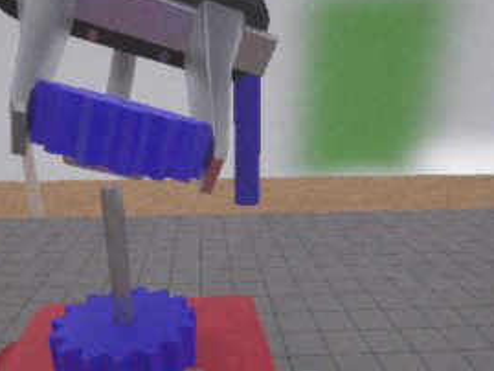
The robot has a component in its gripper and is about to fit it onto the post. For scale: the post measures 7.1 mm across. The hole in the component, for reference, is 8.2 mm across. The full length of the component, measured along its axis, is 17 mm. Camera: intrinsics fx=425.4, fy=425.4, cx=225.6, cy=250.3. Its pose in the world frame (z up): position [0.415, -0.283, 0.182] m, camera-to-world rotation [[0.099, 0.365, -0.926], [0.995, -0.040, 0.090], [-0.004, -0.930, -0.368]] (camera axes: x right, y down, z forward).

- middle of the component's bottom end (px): (119,157)
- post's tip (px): (110,186)
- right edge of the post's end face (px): (122,185)
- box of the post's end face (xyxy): [99, 184, 122, 189]
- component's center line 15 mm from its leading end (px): (128,108)
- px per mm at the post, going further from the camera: 0.7
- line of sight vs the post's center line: 78 deg
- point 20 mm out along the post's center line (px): (103,121)
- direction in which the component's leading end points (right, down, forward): [-0.26, 0.92, 0.31]
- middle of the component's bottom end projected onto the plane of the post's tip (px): (122,185)
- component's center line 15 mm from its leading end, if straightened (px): (115,106)

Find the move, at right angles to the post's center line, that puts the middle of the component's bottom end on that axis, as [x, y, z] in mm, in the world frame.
[1.2, -3.5, 0.0]

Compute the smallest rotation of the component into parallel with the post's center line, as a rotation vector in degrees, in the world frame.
[15, 1, 0]

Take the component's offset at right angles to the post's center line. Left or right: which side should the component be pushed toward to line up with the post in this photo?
left

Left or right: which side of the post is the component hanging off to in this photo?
right

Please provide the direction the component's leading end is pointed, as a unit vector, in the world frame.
[0.02, -0.26, -0.96]

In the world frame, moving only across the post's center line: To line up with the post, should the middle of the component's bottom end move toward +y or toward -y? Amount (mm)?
-y, 4 mm

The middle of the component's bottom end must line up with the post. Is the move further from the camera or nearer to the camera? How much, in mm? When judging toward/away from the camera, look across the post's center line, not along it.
Can't tell exactly from this view: somewhere between 7 mm nearer and 5 mm further. A closer look or another angle would help.
